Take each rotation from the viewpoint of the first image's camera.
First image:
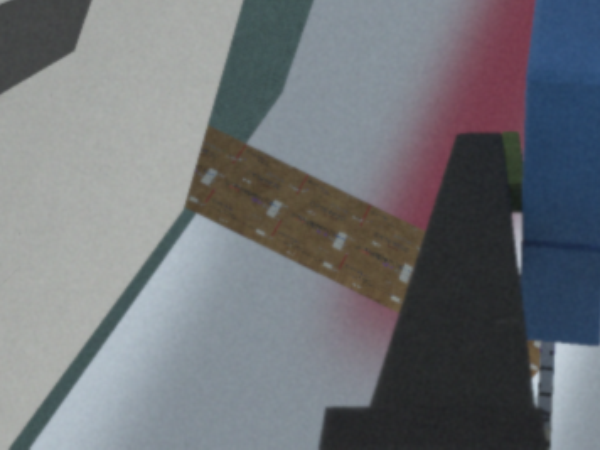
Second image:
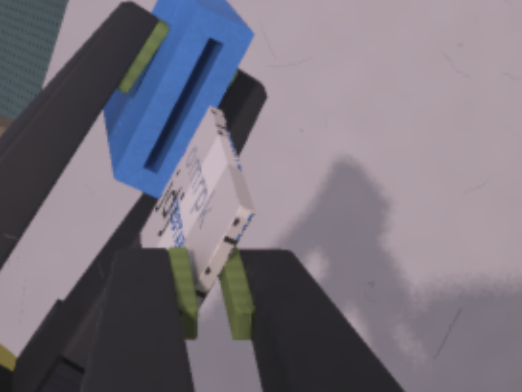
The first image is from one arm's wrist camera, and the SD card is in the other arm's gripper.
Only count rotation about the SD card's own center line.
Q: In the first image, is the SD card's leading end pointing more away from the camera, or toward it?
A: toward
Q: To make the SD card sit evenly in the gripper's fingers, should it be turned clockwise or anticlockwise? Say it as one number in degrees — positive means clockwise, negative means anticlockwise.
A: 25
